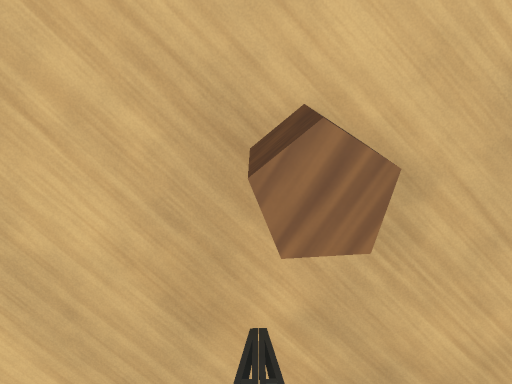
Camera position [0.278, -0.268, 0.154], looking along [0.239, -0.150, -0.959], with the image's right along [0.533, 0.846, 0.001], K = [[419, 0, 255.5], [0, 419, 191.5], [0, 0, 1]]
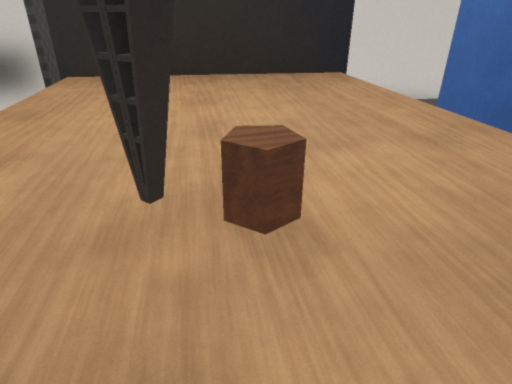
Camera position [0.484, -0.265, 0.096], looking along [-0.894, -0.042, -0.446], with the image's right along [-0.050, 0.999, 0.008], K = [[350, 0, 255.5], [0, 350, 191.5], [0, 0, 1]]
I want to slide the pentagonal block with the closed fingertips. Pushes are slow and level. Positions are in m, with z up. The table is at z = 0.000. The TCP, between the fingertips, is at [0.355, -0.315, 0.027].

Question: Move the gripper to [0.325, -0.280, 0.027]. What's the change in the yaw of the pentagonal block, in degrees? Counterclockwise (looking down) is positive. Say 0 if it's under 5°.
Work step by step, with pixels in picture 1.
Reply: The push goes from [258, 337] to [303, 219].
In picture 1, it goes mostly up.
The center of mass is at [314, 177]. Projected to the push's height, it's at [316, 181].
The push's line passes through the center of mass.
Pushing up, through the center of mass, slides it with almost no turn.
Answer: 0

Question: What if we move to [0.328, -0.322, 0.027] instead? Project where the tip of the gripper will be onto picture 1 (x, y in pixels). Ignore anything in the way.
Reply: [198, 288]

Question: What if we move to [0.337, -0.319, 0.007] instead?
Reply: [224, 275]

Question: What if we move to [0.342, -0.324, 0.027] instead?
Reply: [217, 322]

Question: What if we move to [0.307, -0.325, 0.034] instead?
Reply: [149, 253]

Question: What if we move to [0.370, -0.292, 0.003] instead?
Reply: [325, 302]
